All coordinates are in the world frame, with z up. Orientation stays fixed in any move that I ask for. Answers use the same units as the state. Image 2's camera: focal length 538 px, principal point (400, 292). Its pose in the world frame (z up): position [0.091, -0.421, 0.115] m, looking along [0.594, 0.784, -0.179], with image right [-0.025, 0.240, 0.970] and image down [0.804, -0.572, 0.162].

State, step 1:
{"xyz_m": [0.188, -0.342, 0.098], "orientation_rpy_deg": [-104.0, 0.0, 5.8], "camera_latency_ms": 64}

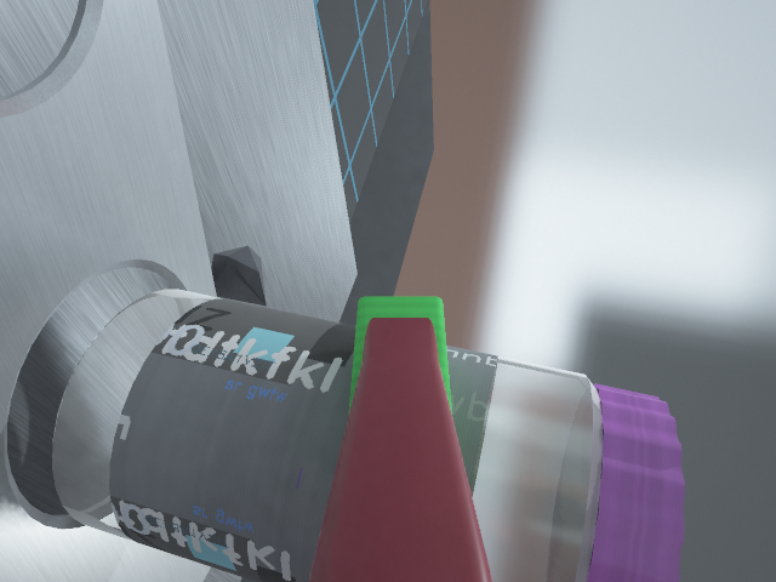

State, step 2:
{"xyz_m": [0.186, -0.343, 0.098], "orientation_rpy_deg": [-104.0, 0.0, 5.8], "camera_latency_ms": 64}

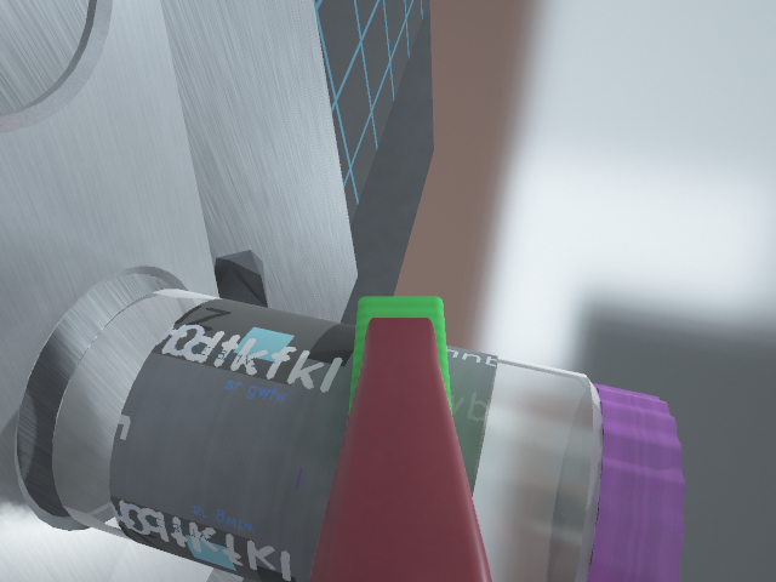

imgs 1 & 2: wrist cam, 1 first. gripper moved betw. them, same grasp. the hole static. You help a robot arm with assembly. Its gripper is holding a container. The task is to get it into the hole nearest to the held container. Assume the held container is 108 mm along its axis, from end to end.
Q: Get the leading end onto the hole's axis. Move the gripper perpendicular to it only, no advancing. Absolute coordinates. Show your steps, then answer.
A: Now at [0.186, -0.343, 0.098]
Move by [-0.002, 0.000, 0.000]
x: 0.186 - 0.002 = 0.184
y: -0.343 + 0.000 = -0.343
z: 0.098 + 0.000 = 0.098
Answer: [0.184, -0.343, 0.098]
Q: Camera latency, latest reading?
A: 64 ms
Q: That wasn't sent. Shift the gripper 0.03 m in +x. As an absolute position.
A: [0.216, -0.343, 0.098]
